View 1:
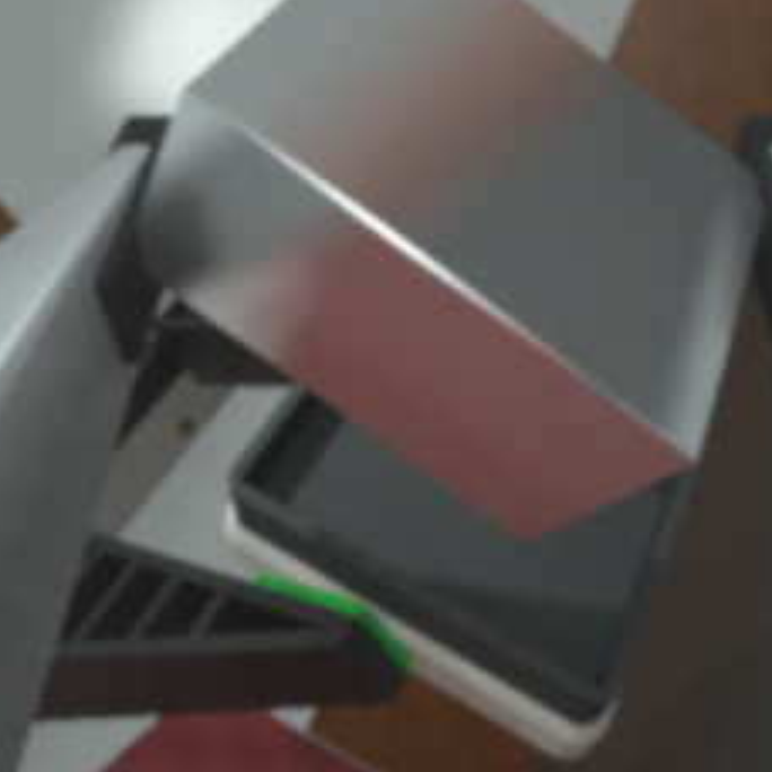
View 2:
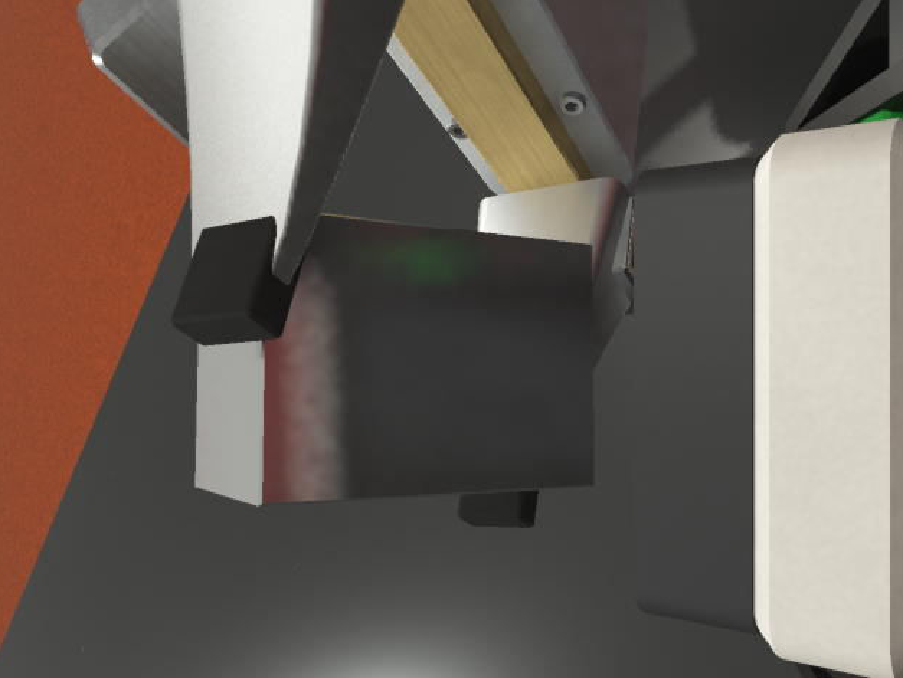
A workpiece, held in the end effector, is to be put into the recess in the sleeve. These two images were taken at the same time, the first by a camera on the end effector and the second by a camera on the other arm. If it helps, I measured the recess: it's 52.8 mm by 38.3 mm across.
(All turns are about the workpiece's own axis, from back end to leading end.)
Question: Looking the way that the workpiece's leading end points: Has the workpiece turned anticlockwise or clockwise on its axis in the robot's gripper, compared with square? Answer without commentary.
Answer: Clockwise

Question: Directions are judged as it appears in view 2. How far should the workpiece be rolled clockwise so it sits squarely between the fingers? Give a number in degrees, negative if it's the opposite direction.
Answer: +27

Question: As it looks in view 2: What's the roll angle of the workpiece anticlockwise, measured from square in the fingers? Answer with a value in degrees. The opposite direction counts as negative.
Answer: +27

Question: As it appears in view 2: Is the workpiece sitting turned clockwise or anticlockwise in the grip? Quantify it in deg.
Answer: 27 degrees anticlockwise
